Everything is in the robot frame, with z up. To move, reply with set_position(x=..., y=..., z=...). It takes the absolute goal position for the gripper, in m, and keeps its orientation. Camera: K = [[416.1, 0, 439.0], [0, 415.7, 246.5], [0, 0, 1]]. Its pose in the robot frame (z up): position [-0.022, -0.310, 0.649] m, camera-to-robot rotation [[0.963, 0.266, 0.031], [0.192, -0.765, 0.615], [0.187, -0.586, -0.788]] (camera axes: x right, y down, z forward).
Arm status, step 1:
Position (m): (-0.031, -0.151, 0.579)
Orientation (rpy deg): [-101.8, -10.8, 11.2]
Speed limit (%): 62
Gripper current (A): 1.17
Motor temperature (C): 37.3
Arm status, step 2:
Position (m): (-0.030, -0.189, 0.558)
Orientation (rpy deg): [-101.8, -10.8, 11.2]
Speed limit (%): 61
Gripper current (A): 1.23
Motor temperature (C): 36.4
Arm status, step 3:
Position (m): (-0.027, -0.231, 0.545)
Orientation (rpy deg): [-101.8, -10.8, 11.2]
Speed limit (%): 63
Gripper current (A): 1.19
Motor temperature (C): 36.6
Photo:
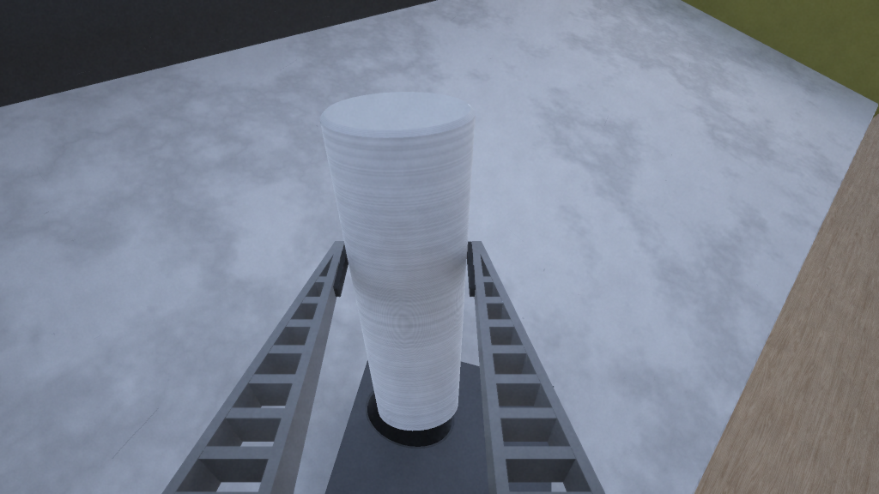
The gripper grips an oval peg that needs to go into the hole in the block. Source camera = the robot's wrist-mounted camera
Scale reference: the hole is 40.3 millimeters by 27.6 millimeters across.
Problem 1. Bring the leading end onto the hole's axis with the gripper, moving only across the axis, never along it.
set_position(x=-0.029, y=-0.233, z=0.545)

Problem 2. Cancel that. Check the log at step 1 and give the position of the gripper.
(-0.031, -0.151, 0.579)
